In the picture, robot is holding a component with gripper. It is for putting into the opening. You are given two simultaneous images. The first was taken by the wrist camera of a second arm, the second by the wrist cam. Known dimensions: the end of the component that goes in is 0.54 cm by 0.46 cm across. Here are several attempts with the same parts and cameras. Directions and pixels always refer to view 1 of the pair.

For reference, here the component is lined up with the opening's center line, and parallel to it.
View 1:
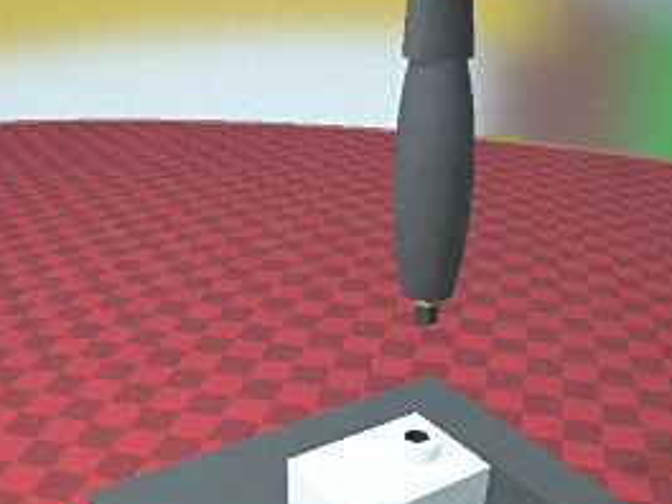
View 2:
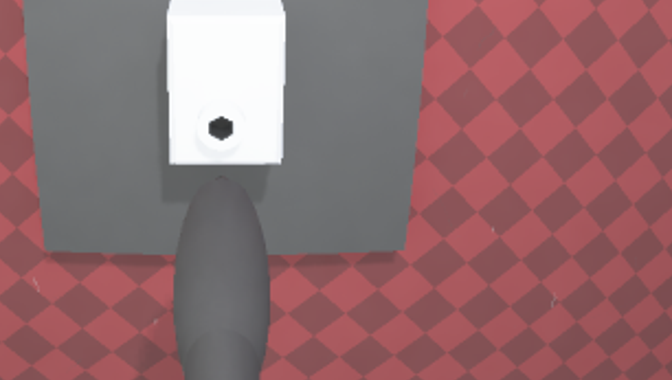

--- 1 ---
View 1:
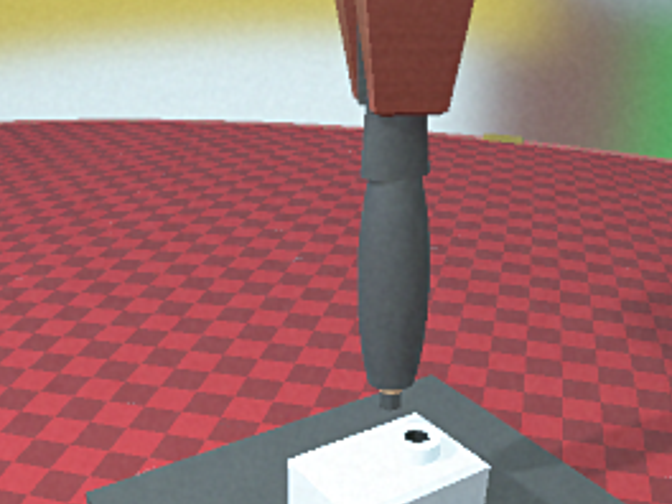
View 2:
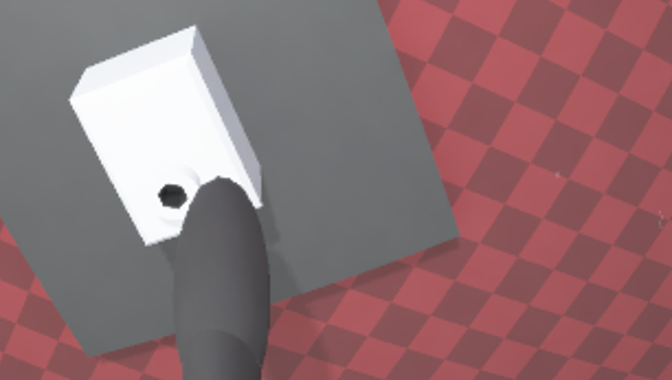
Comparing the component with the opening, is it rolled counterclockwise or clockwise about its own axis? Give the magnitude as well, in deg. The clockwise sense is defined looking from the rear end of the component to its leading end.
7° clockwise
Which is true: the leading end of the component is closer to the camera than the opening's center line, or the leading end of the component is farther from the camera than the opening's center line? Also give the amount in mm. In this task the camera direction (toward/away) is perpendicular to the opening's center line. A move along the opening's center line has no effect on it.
8.0 mm farther
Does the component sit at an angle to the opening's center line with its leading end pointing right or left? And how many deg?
1° right
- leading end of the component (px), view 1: (390, 405)

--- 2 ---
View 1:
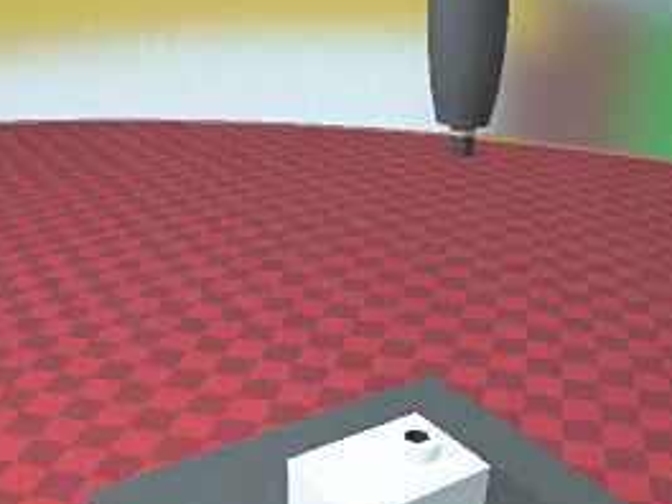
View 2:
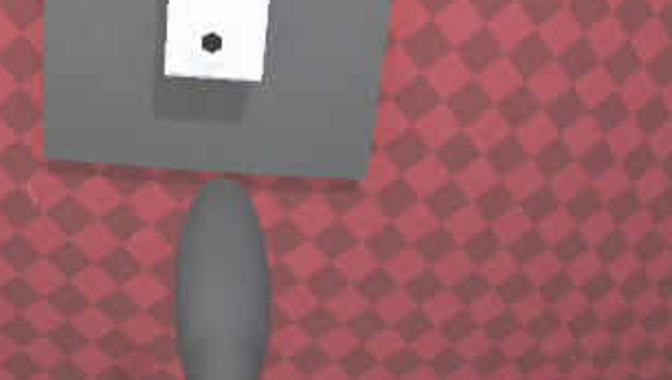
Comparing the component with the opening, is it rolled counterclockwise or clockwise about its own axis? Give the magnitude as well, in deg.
0°
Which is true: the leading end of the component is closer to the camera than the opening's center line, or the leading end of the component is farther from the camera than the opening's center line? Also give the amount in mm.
8.3 mm farther
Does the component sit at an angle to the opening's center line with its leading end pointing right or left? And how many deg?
0°
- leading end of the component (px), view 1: (460, 154)

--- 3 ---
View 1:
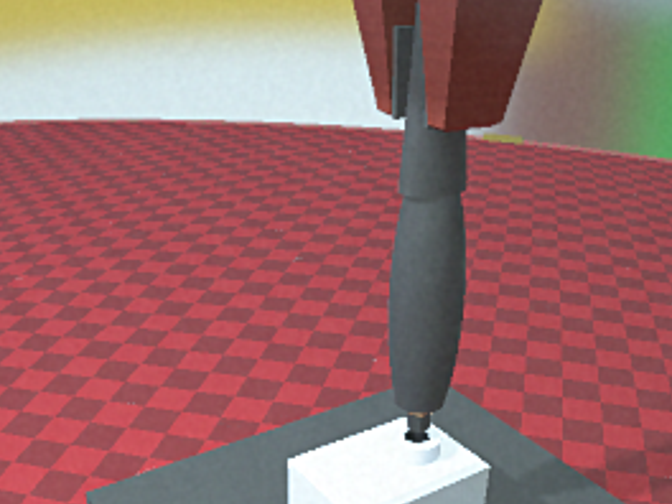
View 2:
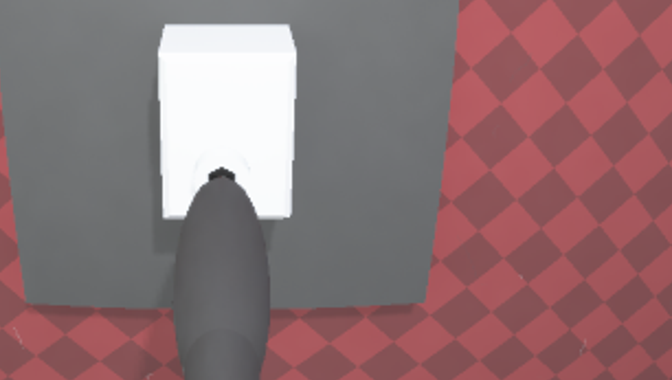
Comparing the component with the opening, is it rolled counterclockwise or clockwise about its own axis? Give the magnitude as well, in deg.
0°
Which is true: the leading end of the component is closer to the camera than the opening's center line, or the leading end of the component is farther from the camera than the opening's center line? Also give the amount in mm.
0.0 mm
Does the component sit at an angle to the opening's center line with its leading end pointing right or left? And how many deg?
0°
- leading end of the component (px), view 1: (417, 426)

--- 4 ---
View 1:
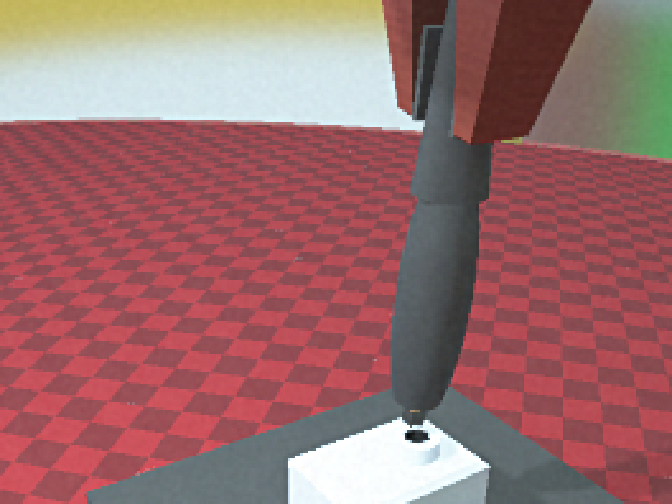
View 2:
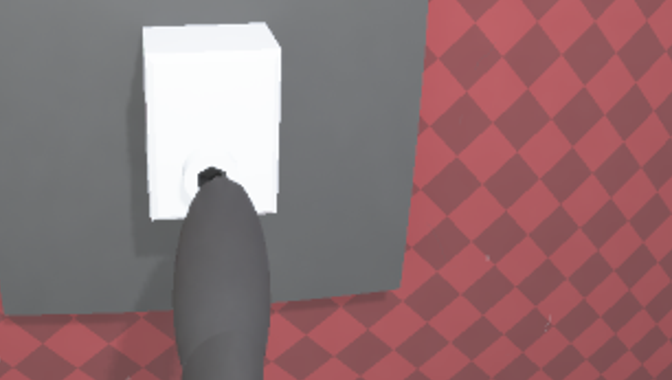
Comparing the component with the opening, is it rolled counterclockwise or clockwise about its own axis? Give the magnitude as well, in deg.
23° clockwise
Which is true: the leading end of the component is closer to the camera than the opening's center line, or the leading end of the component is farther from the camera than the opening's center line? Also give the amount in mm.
1.1 mm farther
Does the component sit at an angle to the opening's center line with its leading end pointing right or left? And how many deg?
4° left
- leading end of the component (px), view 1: (413, 420)
